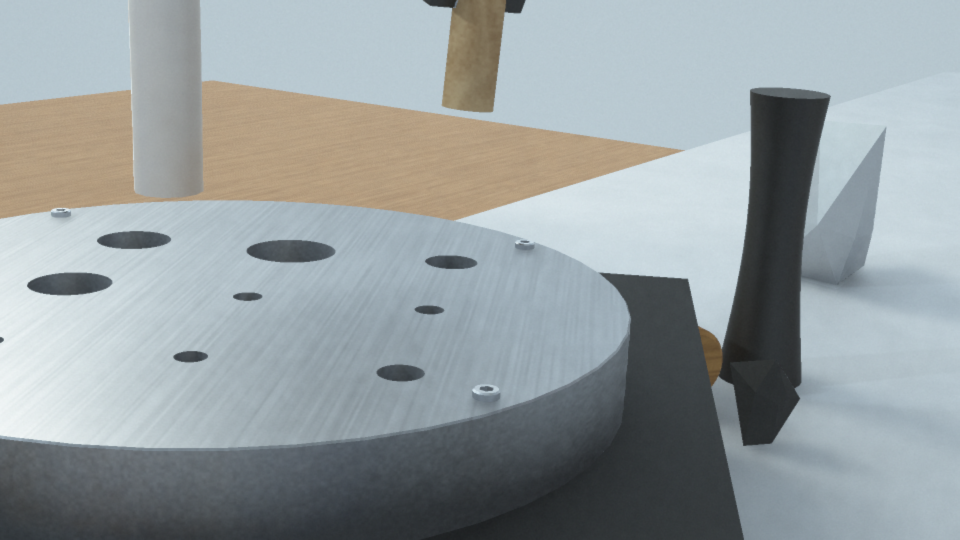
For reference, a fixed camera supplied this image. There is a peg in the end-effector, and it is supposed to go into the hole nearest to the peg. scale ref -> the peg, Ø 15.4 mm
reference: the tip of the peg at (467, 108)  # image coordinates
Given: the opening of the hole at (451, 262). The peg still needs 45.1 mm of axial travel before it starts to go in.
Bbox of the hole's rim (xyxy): [425, 255, 477, 269]
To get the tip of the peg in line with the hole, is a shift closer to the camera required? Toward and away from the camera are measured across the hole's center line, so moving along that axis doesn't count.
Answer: Yes
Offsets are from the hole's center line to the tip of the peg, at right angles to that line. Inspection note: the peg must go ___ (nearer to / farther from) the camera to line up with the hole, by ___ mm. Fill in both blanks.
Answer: Nearer to, 8.2 mm
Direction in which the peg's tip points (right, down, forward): [-0.11, 0.97, 0.22]
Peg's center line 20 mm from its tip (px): (475, 40)
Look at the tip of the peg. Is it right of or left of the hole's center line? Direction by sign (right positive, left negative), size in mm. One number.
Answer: 2.8
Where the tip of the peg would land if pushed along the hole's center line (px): (460, 255)
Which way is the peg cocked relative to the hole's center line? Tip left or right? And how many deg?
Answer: 4° left
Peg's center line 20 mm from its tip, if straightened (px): (470, 40)
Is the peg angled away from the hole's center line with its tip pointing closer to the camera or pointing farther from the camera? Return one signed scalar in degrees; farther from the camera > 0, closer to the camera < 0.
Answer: -3
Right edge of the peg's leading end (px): (493, 111)
